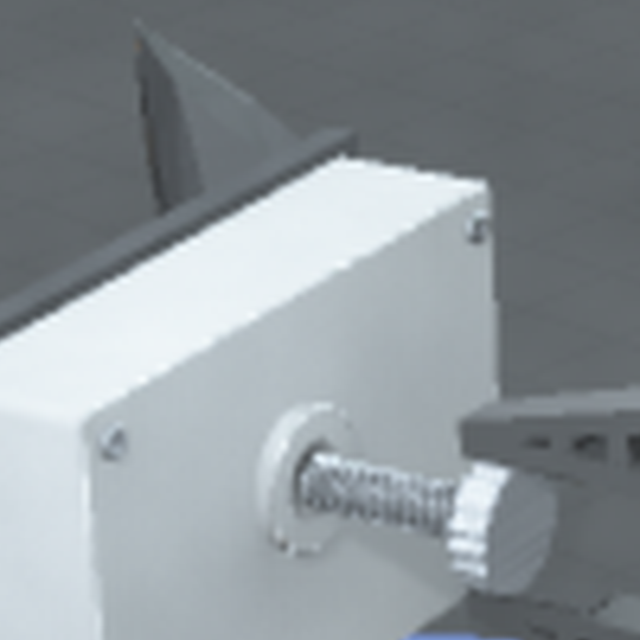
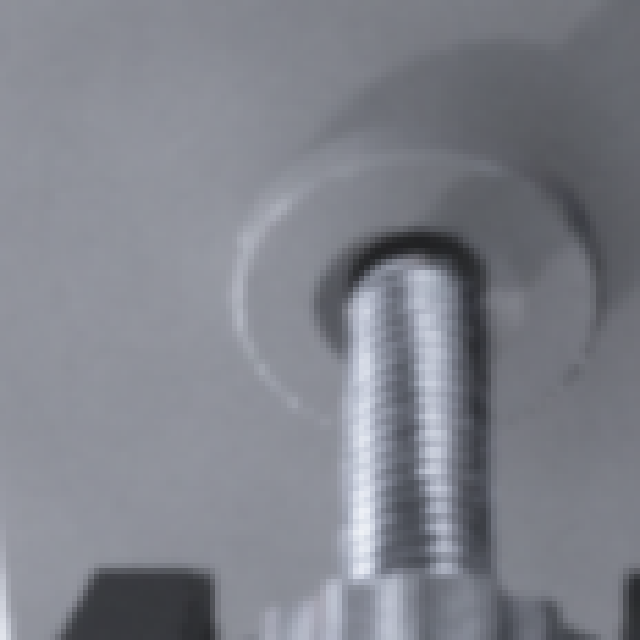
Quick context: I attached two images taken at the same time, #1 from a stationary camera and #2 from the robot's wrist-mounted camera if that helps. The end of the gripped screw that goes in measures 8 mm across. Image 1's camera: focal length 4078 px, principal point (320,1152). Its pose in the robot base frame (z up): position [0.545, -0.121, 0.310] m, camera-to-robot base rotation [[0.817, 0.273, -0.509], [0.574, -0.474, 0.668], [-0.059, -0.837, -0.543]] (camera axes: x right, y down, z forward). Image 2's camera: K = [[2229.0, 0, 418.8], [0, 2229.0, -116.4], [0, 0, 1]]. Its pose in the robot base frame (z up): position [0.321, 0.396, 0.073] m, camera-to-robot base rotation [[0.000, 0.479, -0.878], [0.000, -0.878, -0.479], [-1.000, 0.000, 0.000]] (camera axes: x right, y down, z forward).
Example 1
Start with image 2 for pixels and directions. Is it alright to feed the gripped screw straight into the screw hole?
Yes. It's lined up and straight, so guide it straight in.
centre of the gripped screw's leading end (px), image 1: (316,481)
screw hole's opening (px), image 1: (315,480)
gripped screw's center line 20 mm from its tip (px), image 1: (432,507)
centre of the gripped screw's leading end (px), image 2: (418,308)
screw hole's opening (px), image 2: (418,306)
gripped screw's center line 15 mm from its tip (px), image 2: (418,497)
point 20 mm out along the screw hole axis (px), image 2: (418,568)
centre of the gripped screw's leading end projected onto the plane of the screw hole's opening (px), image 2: (418,306)
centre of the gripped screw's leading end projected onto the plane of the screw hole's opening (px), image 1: (315,480)
